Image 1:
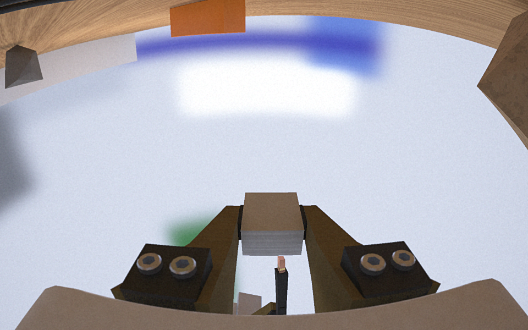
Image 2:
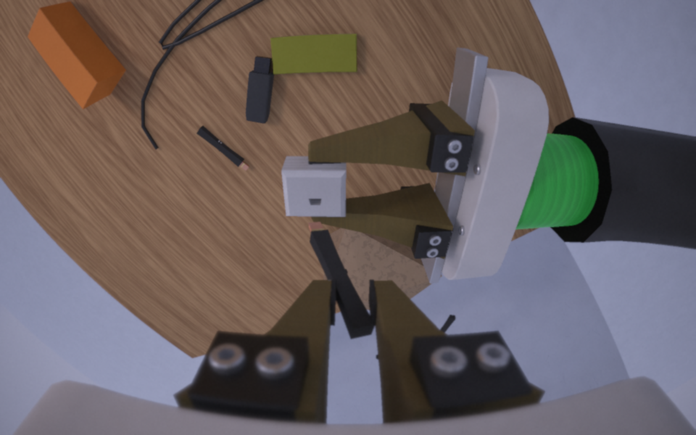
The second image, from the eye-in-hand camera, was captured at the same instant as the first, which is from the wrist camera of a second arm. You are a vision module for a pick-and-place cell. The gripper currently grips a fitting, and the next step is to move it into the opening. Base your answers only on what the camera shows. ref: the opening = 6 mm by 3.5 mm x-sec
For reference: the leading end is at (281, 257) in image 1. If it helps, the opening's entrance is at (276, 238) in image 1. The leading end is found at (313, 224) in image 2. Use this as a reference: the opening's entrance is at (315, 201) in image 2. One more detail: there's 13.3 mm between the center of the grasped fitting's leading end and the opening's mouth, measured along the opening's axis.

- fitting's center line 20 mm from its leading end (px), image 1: (281, 290)
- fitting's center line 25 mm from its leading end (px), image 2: (332, 265)
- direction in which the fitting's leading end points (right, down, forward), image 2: [-0.34, -0.58, 0.74]
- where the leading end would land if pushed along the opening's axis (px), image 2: (316, 206)
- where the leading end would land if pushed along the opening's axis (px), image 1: (282, 238)
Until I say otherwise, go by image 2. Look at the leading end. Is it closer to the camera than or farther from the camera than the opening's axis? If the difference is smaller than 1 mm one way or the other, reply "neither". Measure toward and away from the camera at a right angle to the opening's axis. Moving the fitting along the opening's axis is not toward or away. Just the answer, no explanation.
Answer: farther
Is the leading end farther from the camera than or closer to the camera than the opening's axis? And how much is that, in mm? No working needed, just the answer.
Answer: 2.6 mm farther
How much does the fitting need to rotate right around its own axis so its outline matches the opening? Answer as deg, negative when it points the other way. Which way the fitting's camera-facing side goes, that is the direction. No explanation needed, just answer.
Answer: -9
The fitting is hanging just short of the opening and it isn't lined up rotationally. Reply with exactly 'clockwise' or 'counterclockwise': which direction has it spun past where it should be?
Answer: clockwise
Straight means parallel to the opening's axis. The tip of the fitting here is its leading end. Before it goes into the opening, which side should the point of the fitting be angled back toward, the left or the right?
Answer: It should be angled back toward the right.
